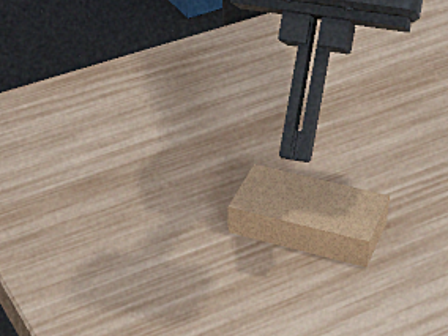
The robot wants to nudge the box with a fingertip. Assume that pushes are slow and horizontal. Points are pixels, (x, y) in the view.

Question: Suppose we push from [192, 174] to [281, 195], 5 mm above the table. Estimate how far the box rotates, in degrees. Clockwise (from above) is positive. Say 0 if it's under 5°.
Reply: 10
